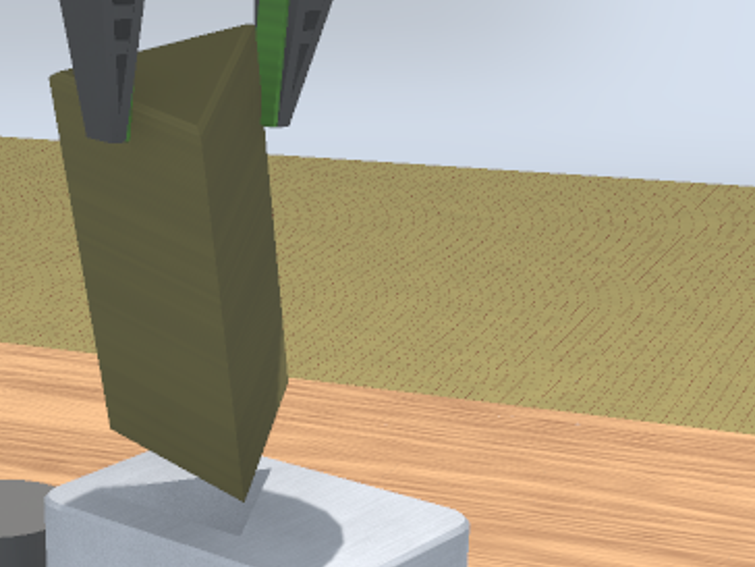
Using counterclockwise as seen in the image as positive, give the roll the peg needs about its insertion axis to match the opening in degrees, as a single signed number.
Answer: 5

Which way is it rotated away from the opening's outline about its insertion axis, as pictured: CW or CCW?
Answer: CW

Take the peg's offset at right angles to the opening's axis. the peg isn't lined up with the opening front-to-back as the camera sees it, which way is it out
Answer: back, away from the camera

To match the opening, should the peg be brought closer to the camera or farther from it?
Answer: Closer

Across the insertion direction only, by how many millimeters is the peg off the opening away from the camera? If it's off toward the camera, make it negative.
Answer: +2.8 mm

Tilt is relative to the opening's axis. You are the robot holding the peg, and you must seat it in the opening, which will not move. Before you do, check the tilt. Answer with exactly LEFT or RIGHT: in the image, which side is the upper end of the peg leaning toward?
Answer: LEFT

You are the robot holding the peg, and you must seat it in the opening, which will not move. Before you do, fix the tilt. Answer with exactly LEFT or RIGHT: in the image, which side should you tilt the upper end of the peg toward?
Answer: RIGHT

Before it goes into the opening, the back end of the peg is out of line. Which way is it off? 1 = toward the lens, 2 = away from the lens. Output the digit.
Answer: 1

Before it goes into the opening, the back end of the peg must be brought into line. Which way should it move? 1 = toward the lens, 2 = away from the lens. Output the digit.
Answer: 2

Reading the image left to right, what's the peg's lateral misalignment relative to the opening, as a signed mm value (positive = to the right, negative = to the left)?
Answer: +2.8 mm

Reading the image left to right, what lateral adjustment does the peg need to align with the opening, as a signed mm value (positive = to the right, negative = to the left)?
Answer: -2.8 mm
